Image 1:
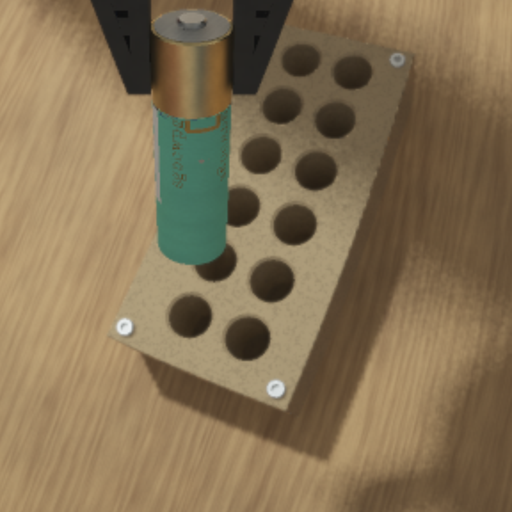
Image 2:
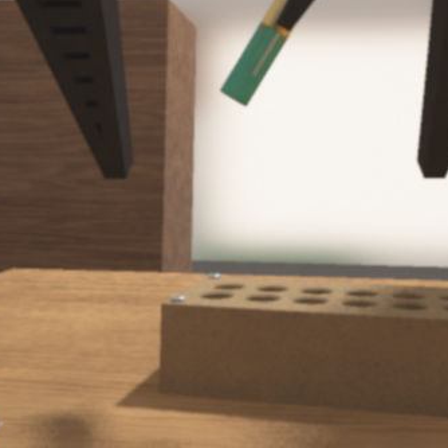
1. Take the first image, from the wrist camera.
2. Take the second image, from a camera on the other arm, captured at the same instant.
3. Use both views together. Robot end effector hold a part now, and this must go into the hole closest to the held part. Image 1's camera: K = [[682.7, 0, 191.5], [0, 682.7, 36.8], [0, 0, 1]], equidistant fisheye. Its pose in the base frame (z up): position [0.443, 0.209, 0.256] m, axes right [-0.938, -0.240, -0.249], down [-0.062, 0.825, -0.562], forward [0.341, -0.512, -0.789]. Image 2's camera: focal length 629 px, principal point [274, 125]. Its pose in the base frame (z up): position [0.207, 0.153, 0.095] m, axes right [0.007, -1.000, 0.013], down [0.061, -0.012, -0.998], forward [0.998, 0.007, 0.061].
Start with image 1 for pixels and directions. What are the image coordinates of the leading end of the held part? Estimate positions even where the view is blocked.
[191, 242]
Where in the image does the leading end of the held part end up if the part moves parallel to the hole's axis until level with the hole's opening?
[259, 321]
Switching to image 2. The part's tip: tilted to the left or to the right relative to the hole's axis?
left
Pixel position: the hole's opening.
[215, 295]
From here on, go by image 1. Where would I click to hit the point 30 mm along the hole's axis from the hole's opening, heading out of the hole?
[228, 321]
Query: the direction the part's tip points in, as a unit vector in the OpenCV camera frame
[0.00, 0.90, 0.45]
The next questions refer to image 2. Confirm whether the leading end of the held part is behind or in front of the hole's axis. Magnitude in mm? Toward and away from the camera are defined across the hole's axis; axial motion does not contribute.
3.1 mm in front
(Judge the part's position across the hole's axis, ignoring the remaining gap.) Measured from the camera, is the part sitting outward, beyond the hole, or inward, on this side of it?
Inward
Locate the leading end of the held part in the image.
[232, 99]
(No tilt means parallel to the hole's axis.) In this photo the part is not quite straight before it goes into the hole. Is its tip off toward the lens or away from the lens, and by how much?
Away from the lens, 9.3°
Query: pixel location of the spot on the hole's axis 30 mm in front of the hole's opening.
[217, 226]
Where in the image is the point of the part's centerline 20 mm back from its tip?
[256, 60]
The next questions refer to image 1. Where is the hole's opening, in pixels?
[247, 338]
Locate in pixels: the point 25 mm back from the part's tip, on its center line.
[191, 145]
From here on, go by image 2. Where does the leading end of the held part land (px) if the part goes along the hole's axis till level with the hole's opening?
[229, 296]
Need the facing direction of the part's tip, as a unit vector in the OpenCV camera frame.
[-0.52, 0.85, 0.05]
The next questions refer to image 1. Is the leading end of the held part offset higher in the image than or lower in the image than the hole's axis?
higher
